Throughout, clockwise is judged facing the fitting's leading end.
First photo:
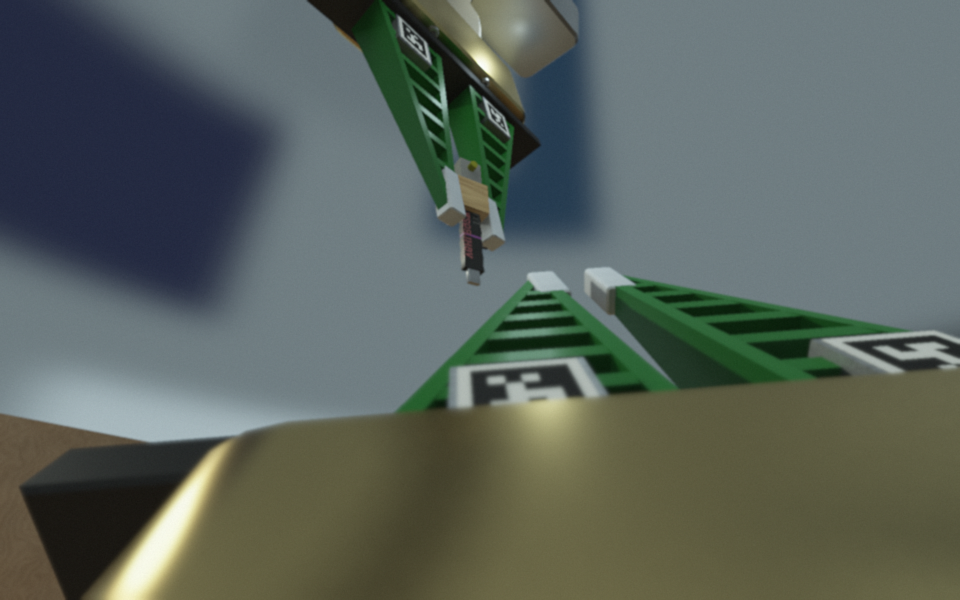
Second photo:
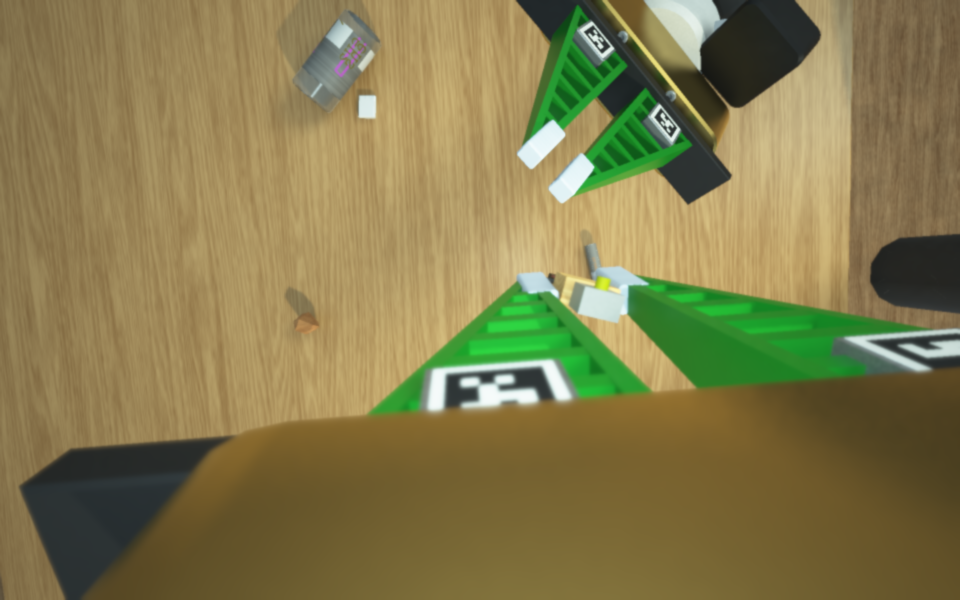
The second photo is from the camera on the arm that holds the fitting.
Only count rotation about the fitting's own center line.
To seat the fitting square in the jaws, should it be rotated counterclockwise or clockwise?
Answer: clockwise
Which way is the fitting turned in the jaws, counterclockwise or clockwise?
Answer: counterclockwise
